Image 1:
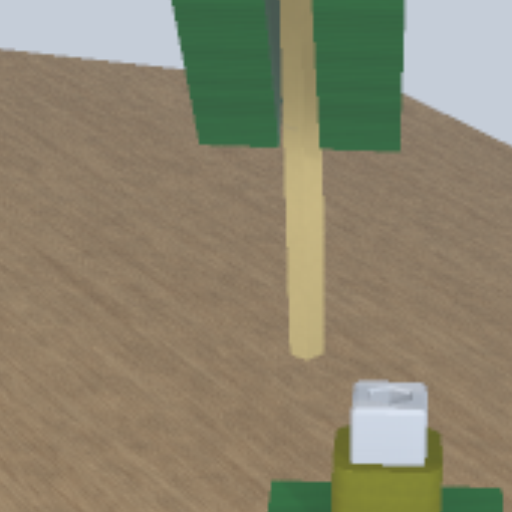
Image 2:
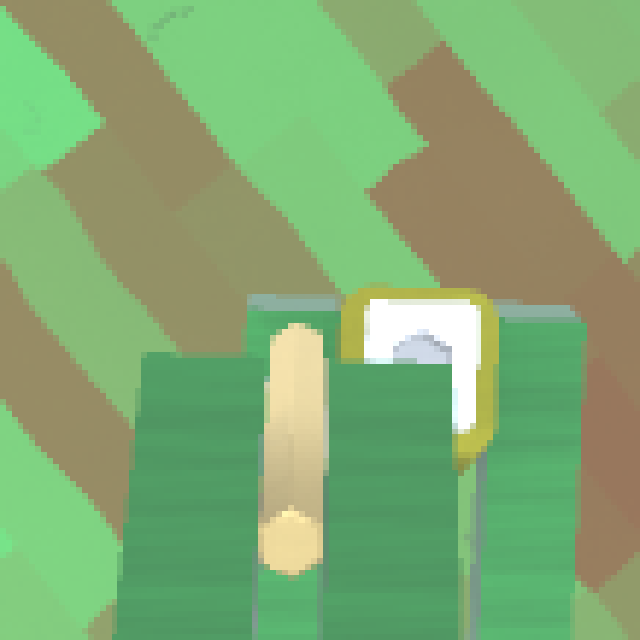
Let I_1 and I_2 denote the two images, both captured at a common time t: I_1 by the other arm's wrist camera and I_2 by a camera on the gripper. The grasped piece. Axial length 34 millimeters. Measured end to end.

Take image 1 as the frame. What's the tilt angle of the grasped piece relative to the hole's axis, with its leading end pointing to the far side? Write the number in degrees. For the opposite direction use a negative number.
21
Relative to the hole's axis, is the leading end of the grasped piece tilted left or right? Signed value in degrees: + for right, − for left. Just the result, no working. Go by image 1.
1
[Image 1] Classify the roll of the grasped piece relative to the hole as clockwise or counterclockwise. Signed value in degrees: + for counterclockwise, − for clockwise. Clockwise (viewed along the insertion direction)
5
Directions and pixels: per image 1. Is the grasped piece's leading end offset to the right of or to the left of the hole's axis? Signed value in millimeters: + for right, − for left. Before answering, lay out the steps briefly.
Leading end at [306, 348], hole at [390, 394]
Gap along the axis ≈ 3.9 mm
Pushed straight in, it lands at [306, 391]
Its miss has a component of 83.6 px left
Scale that way ≈ 11.79 px/mm
Offset = 83.6 / 11.79 = 7.1 mm
=> -7.1
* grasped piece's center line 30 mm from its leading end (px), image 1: [300, 22]
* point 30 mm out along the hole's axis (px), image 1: [403, 30]
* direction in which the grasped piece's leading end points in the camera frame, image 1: [-0.03, 0.70, 0.71]
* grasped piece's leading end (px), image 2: [298, 348]
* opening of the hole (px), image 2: [422, 361]
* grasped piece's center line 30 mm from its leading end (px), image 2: [292, 516]
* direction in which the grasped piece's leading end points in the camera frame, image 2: [0.00, -0.24, 0.97]
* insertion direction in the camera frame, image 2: [-0.02, 0.13, 0.99]
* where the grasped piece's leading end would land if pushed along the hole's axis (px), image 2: [298, 356]
